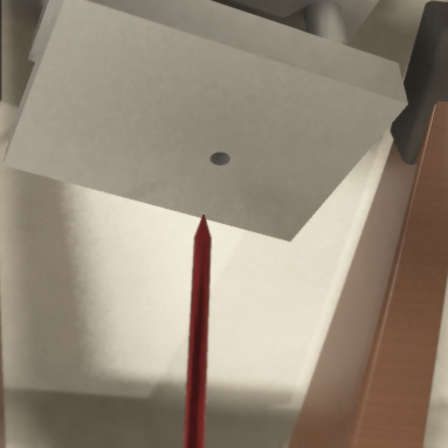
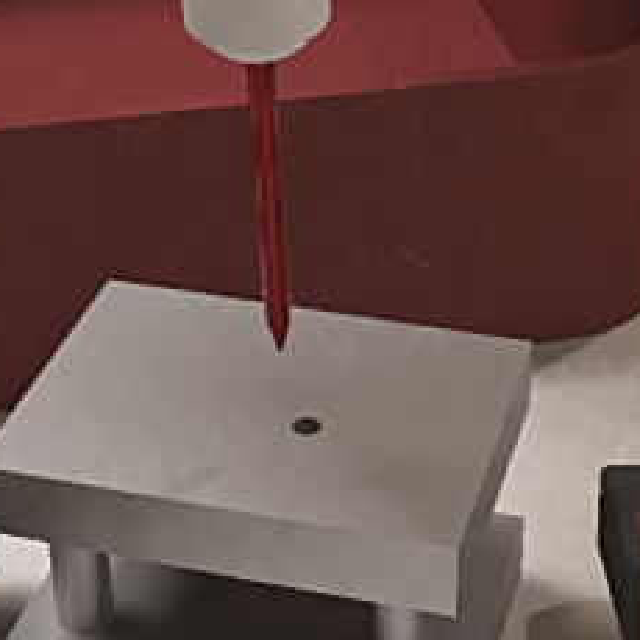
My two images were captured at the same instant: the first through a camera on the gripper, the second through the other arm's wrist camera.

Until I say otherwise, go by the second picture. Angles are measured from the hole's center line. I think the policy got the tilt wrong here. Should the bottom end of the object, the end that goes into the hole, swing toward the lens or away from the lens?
toward

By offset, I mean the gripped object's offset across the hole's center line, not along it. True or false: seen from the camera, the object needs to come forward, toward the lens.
False

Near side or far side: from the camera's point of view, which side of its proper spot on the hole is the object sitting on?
Near side

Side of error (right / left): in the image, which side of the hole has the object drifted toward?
Left

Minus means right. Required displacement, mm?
-1.9 mm
